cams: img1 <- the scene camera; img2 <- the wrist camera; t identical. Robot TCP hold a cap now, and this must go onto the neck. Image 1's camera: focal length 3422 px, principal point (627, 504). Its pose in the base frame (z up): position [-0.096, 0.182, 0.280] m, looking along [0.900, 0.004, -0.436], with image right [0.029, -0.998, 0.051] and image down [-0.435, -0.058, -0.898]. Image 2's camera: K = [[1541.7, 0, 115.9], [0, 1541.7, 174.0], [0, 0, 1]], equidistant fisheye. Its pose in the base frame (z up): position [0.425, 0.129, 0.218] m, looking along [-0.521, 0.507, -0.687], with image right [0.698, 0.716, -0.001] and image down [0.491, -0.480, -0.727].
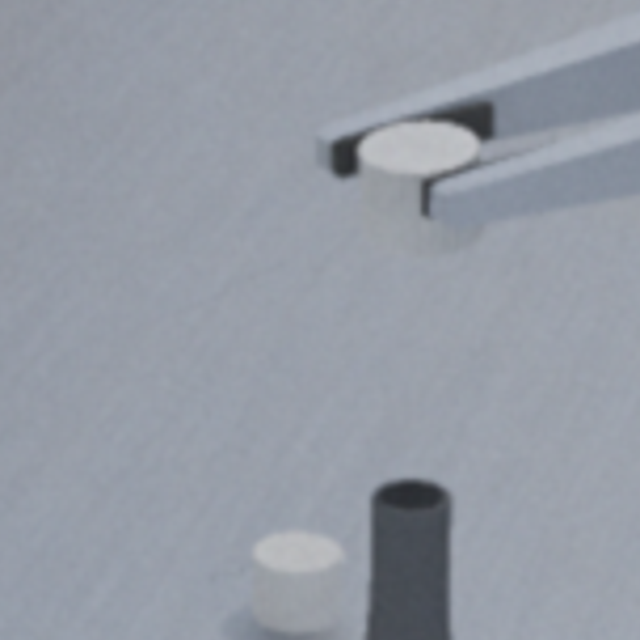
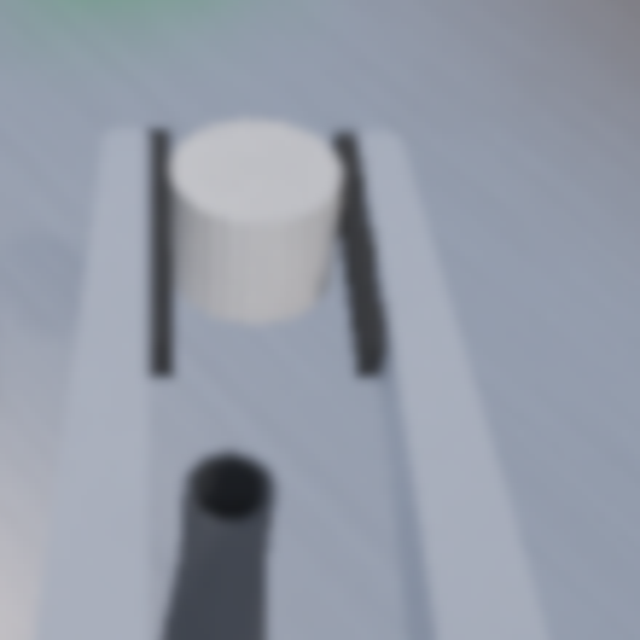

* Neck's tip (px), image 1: (412, 495)
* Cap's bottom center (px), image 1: (423, 231)
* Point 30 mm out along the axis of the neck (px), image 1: (416, 306)
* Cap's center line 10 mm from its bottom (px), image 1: (420, 166)
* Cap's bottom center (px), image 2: (251, 268)
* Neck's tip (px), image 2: (229, 488)
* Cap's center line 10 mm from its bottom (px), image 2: (255, 193)
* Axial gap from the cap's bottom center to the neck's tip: 41.2 mm
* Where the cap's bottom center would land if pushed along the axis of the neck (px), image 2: (230, 494)
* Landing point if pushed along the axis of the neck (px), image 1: (416, 494)
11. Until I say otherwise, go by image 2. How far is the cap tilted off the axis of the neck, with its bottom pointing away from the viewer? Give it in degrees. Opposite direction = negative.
-6
